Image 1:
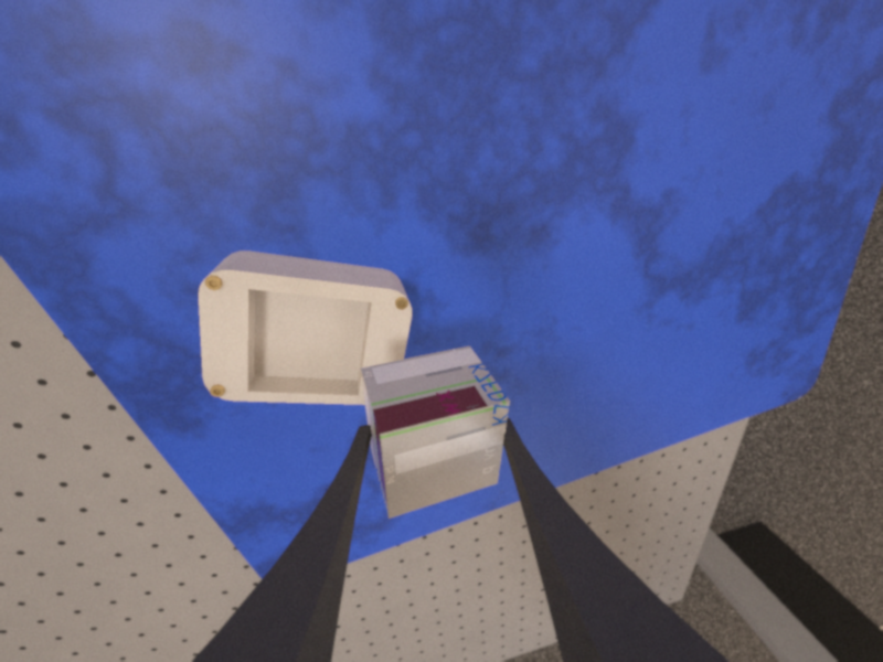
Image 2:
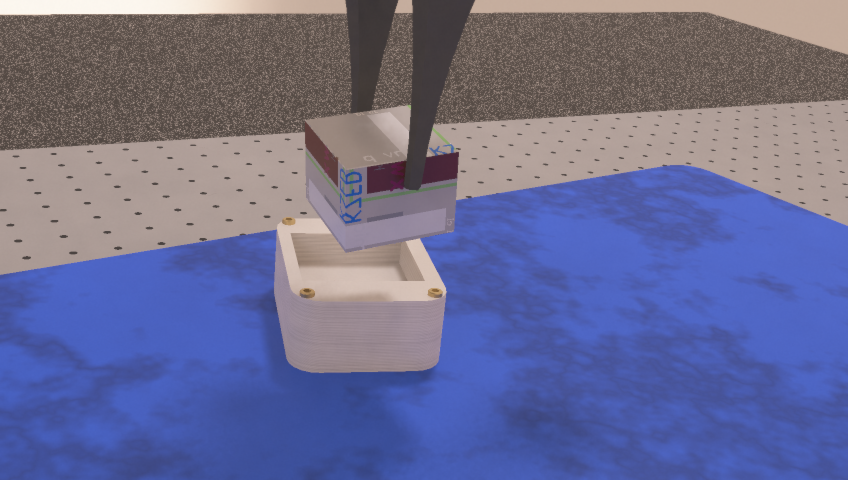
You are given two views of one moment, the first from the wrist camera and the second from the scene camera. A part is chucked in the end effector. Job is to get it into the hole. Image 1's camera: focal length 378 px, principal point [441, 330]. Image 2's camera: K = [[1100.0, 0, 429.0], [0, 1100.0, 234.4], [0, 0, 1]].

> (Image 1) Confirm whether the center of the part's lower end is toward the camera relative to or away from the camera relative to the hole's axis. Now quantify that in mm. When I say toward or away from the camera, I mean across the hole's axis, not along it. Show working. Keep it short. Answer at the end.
Image 1: leading end at [418, 398], hole at [308, 347]
Image 2: leading end at [378, 215], hole at [355, 256]
Let g be the gap along the axis, d the offset away from image 1's camera, and s the offset to the right in image 1
s ≈ 41.3 mm
In image 1 it looks 13.6 mm out along the axis: 0.47 g + 0.85 d - 0.22 s = 13.6
In image 2 it looks 15.0 mm out along the axis: 0.92 g - 0.14 d - 0.37 s = 15.0
Solving: g = 34.1 mm, d = 7.8 mm
So: away, 7.8 mm

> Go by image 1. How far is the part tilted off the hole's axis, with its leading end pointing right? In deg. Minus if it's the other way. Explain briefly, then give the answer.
Leading end at [418, 398]
30 mm back along its center line: [445, 459]
If it were straight, that would be at [435, 454]
The difference has a component of 11.2 px right
At about 3.12 px/mm, that's 11.2 / 3.12 = 3.6 mm
Its rear end leans asin(3.6 / 30) = 7° that way, so its leading end points left
So: -7

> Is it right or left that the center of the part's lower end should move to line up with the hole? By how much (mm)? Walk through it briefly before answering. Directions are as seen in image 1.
Leading end at [418, 398], hole at [308, 347]
Gap along the axis ≈ 33.8 mm
Pushed straight in, it lands at [405, 355]
Its miss has a component of 95.3 px right
Scale that way ≈ 2.31 px/mm
Offset = 95.3 / 2.31 = 41.3 mm
So: left, 41.3 mm

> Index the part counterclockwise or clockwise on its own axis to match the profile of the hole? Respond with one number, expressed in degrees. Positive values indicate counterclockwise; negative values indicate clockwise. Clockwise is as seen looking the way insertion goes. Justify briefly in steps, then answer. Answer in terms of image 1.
Across its leading end, its midline runs from [365, 410] to [466, 386]
Matched to the hole, that would run from [366, 401] to [464, 395]
So it's rolled about 13° counterclockwise
So: -13

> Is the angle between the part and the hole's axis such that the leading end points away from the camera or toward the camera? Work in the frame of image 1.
toward

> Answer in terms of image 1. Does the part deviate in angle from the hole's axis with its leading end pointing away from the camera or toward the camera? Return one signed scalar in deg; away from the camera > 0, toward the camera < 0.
-6
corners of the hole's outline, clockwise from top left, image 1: [248, 289], [371, 302], [358, 395], [247, 391]
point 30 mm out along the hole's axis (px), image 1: [302, 386]
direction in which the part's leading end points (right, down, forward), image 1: [-0.34, -0.51, 0.79]
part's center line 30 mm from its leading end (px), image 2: [380, 138]
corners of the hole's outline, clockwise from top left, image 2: [290, 233], [402, 234], [425, 280], [302, 280]
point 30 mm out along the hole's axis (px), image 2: [360, 185]
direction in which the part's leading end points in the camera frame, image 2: [-0.04, 0.86, 0.51]
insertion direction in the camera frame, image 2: [-0.10, 0.93, 0.37]
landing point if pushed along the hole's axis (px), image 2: [371, 301]
